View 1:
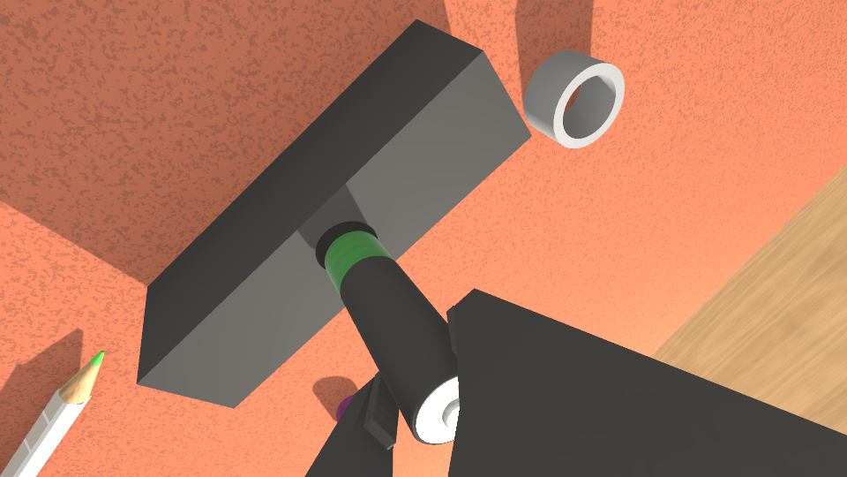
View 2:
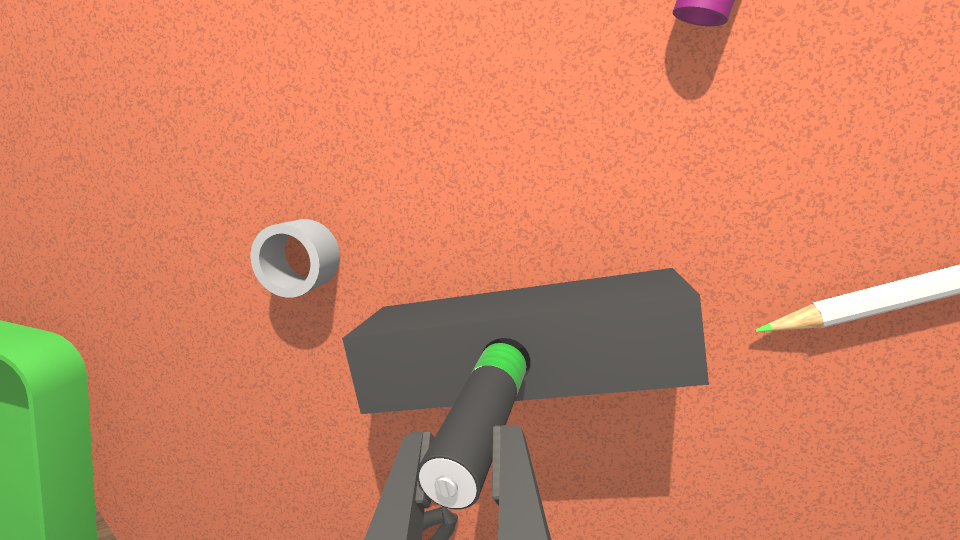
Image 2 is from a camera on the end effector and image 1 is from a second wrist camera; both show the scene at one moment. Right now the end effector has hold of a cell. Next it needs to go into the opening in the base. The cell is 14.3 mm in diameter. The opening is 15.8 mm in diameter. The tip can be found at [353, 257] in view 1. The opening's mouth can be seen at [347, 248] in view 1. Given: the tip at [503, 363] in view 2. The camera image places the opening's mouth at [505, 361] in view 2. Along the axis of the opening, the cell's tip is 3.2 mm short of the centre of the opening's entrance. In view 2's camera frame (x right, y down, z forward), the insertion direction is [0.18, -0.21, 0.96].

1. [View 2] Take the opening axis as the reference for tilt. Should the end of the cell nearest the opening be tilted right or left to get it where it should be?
left

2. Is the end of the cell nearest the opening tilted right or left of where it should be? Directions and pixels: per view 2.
right
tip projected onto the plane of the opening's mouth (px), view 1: [350, 249]
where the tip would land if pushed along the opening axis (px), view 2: [504, 359]
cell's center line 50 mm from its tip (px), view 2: [447, 484]
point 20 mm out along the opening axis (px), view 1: [373, 302]

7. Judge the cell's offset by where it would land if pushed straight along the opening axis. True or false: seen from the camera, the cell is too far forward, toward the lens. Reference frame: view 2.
True

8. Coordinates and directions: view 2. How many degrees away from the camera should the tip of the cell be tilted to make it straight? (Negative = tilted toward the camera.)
9.1°
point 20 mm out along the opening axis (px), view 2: [496, 391]

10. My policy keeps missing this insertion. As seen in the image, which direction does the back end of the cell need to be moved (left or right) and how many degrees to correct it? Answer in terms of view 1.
Left, 4.5 degrees

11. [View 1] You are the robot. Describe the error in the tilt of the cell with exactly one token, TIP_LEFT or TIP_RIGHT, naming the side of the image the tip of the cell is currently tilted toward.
TIP_LEFT
